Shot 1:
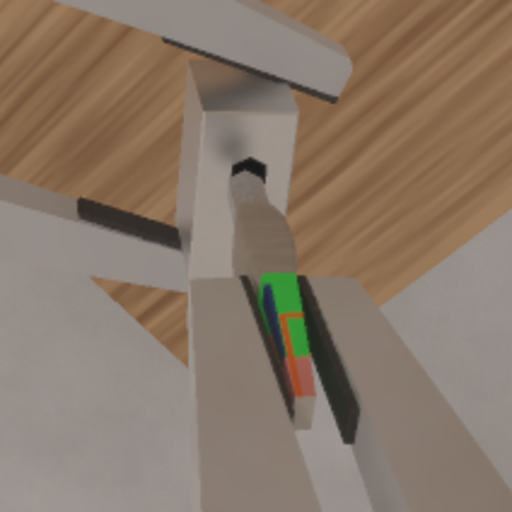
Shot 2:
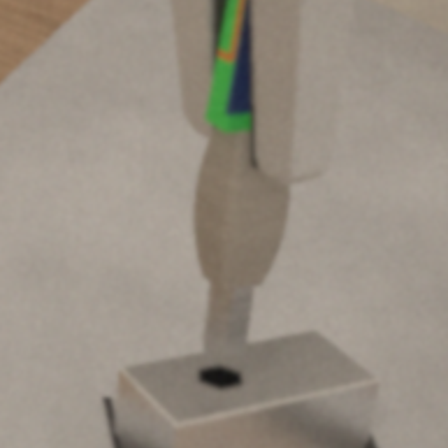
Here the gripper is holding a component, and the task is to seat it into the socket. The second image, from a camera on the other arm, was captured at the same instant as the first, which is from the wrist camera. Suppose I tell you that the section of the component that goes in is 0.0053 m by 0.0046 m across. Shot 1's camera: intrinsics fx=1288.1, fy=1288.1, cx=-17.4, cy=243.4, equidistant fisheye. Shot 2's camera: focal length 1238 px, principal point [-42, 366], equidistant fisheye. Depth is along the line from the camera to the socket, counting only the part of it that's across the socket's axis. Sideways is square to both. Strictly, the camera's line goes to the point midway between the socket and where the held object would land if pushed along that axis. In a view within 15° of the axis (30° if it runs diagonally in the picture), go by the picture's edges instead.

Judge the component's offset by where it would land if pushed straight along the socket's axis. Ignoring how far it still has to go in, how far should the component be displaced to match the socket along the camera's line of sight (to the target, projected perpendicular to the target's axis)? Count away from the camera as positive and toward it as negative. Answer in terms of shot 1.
+1.6 mm
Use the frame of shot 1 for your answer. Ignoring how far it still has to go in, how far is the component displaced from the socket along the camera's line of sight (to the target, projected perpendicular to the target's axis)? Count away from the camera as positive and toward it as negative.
-1.6 mm
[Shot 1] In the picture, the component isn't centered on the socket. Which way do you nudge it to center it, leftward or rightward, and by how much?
Rightward, 1.1 mm
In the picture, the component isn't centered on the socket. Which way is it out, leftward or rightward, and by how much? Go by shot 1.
Leftward, 1.1 mm
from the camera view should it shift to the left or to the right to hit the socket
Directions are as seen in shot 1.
to the right
